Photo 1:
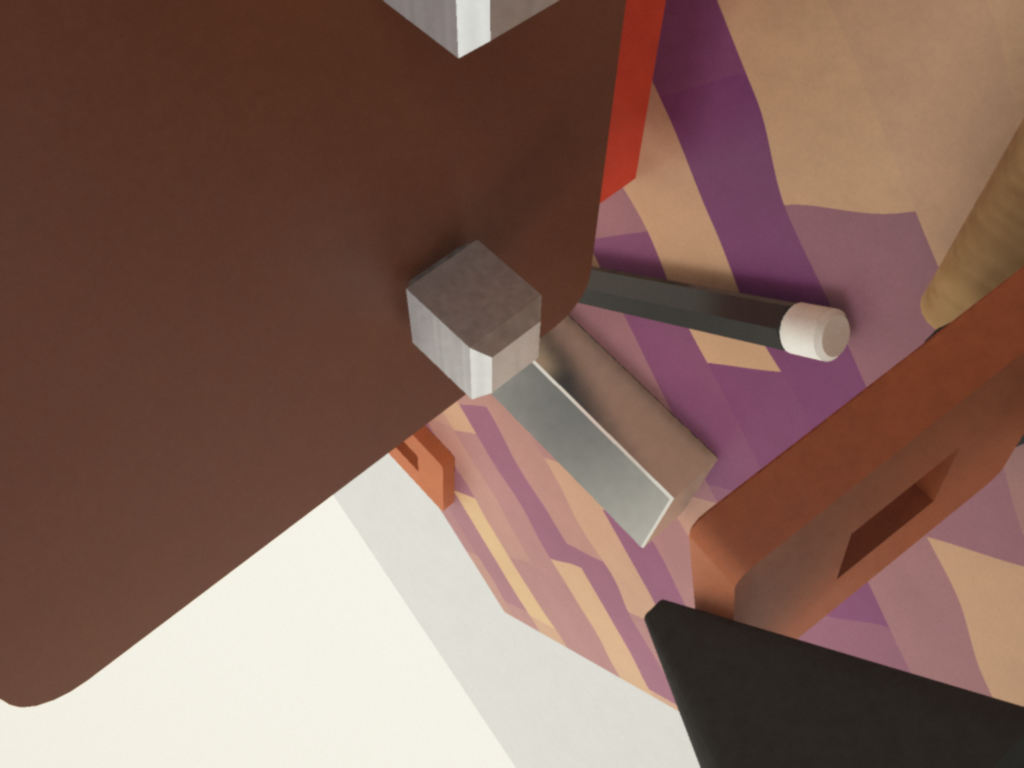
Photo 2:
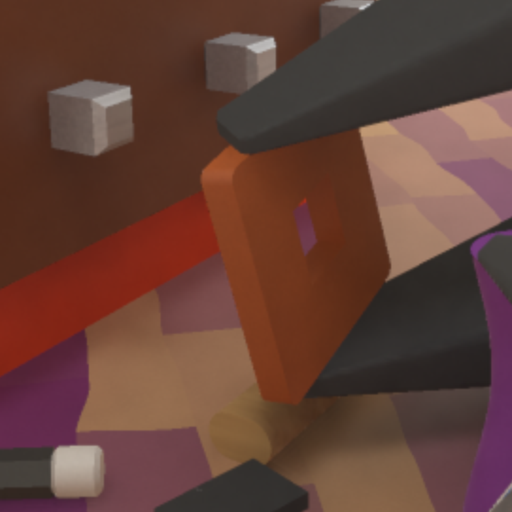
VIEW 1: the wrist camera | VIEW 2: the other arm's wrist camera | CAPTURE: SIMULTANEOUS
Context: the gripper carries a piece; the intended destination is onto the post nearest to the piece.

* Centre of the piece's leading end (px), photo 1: (852, 475)
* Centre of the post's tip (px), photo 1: (516, 357)
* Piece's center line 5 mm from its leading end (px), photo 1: (883, 504)
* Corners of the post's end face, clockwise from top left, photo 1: (492, 357), (540, 321), (538, 357), (492, 392)
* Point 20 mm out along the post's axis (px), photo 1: (623, 455)
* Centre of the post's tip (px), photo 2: (119, 122)
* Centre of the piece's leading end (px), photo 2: (290, 226)
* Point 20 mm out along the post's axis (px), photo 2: (192, 134)
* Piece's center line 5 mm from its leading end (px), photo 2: (312, 227)
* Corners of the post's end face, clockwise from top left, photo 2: (105, 107), (131, 98), (133, 136), (107, 146)
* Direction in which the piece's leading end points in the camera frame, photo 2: [-0.85, 0.05, 0.53]
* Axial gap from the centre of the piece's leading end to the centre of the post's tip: 41.6 mm
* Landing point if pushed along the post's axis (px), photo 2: (133, 192)
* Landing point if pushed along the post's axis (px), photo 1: (608, 274)
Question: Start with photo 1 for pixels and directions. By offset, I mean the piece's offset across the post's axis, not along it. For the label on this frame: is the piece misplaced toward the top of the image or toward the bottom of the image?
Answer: Top
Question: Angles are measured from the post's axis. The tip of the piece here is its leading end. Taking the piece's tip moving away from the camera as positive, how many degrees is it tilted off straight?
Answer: 7°
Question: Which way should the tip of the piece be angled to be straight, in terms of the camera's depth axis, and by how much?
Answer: Toward the camera, 7°
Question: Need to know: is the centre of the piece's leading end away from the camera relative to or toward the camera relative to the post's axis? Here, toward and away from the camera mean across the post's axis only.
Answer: Away
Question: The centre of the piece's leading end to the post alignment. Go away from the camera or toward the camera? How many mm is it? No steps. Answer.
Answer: 5.4 mm toward
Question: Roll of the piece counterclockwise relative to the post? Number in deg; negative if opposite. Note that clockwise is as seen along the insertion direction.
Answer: 11
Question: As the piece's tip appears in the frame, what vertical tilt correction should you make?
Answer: Tip tilted down
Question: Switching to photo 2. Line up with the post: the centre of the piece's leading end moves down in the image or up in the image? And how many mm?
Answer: 14.6 mm up
